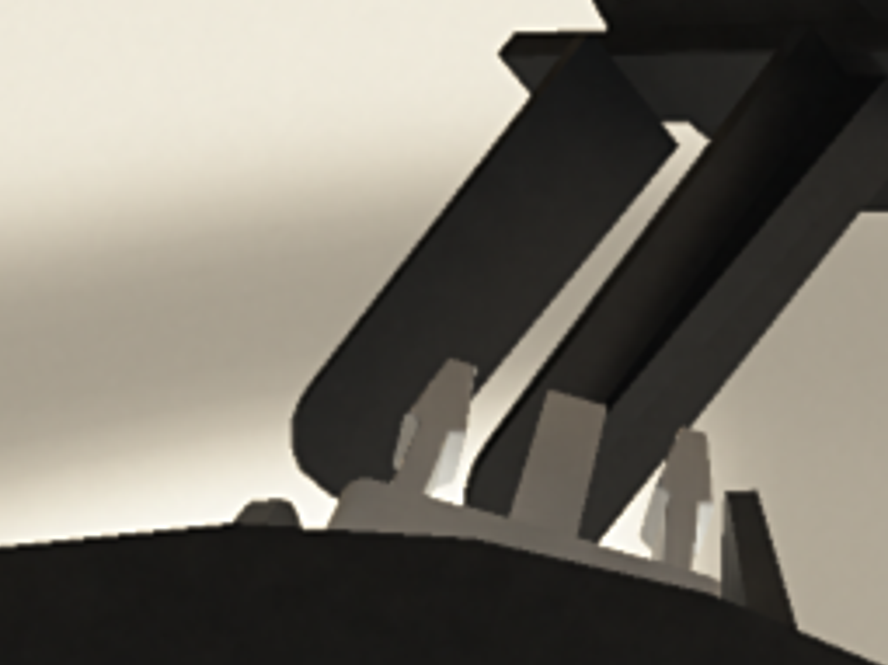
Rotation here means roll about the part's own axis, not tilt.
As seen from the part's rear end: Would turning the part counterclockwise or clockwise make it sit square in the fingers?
counterclockwise

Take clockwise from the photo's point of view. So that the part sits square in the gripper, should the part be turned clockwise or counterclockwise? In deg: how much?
counterclockwise, 17°

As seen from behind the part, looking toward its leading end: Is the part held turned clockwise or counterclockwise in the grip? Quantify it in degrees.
clockwise, 17°
